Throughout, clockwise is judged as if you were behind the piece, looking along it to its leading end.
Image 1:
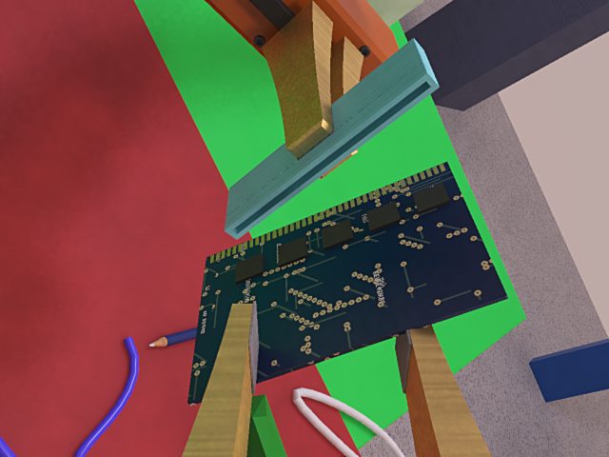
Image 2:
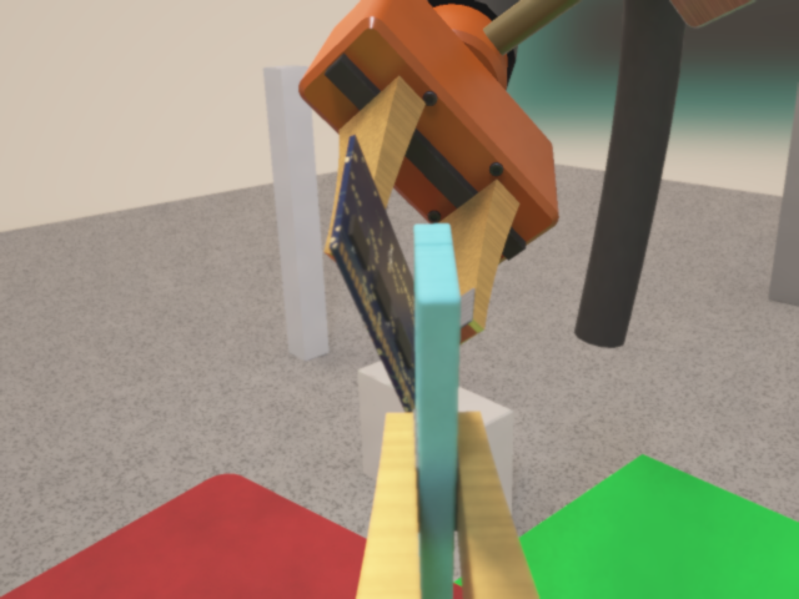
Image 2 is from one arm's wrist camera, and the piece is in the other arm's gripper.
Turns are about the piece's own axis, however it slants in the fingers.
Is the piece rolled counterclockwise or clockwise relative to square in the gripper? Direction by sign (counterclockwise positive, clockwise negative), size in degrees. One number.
+25
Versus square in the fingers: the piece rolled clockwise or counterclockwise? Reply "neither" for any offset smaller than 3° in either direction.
counterclockwise
